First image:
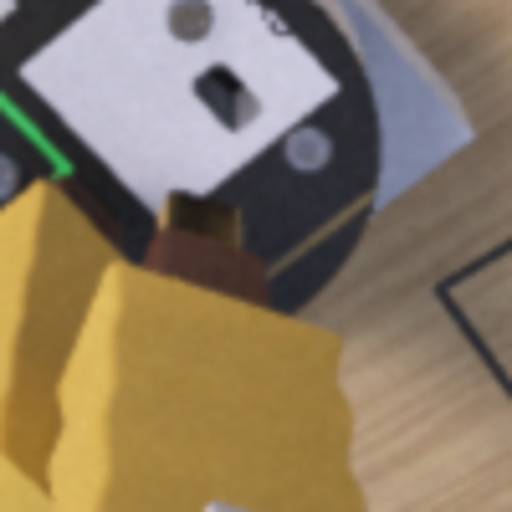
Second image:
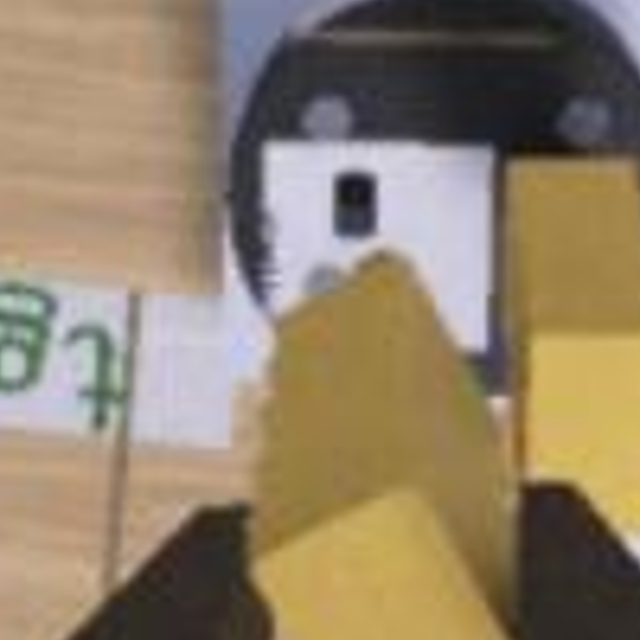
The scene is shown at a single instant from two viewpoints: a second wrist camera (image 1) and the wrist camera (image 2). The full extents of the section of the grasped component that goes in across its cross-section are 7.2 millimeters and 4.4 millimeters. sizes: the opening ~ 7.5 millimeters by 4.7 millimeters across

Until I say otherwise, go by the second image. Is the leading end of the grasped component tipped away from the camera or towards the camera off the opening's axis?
away
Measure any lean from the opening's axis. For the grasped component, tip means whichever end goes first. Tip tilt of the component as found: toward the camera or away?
As found, the tip is tilted 2° away from the camera.
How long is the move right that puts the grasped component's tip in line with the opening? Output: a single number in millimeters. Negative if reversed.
-3.7
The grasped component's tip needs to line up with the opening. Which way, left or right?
left
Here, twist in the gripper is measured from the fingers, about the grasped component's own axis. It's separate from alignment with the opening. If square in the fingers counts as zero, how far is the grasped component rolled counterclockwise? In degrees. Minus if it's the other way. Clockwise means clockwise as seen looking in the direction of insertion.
23
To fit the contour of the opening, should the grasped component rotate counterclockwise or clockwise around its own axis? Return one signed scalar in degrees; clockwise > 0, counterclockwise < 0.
29
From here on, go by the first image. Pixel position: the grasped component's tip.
(199, 216)
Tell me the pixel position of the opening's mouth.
(227, 97)
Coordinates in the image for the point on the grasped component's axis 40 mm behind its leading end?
(200, 483)
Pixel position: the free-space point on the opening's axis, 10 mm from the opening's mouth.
(229, 135)
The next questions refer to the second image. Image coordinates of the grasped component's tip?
(386, 285)
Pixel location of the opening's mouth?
(355, 205)
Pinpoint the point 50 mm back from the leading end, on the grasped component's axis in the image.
(392, 500)
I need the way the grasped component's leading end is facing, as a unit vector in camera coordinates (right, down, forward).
[-0.10, -0.27, 0.96]
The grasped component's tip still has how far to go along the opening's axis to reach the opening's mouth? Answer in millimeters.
23.8 mm
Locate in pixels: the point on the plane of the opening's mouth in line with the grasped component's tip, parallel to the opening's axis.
(390, 208)
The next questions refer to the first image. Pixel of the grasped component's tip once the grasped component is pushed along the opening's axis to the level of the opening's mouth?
(197, 117)
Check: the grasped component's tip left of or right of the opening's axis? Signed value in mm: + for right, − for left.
-3.0
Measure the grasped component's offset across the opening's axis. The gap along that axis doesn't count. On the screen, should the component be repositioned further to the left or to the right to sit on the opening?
It should be repositioned further to the right.
